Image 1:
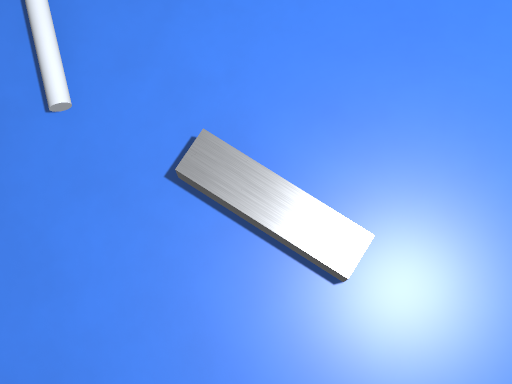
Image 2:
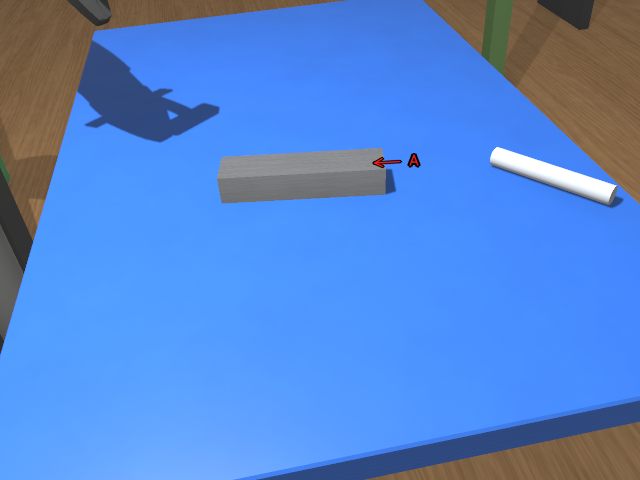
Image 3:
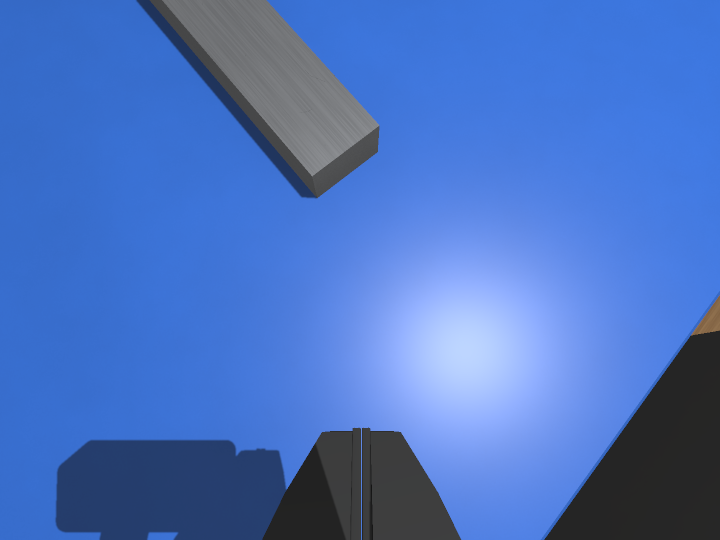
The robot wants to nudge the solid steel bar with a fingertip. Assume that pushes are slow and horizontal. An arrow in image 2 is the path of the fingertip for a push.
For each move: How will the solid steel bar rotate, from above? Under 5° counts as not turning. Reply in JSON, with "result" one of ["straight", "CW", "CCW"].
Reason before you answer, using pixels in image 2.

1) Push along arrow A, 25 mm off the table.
Center of mass: [302, 175]
Path: [400, 161] to [374, 163]
The line of the push goes through the center of mass.
That leaves almost no lever to turn it.
Answer: {"result": "straight"}
